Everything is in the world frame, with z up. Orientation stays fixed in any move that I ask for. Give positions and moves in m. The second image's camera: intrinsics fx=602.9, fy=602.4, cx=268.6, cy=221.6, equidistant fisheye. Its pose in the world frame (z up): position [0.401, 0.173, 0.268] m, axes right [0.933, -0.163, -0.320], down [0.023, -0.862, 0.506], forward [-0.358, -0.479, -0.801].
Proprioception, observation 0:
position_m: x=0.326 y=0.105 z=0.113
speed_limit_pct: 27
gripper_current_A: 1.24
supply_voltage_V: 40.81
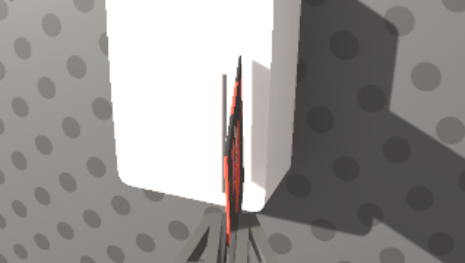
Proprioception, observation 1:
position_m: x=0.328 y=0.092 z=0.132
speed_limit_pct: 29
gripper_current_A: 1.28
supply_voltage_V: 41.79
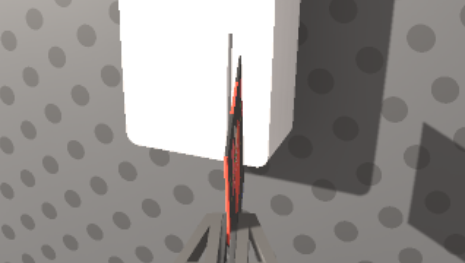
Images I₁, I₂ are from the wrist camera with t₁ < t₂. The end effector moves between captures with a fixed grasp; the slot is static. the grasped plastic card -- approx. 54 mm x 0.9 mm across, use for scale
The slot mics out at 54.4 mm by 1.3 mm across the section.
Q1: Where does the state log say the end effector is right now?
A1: x=0.328 y=0.092 z=0.132
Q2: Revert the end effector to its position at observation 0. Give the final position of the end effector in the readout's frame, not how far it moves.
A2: x=0.326 y=0.105 z=0.113
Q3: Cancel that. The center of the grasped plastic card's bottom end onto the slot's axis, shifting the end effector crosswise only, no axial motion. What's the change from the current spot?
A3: x=-0.014 y=0.004 z=0.000
